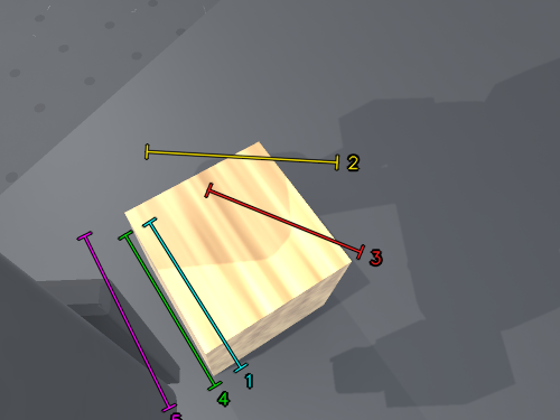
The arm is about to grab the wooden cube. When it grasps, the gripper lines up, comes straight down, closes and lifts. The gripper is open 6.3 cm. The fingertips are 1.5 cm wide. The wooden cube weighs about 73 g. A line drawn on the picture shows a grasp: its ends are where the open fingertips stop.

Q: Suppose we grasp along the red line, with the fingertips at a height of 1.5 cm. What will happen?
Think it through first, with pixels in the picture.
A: Open fingertips: (208, 190) and (360, 252)
Way in: clear.
The fingers overlap it by 3.4 cm from their tips.
They meet a corner or a slope.
That's too steep for friction to hold.
Answer: It slips out as the fingers close.
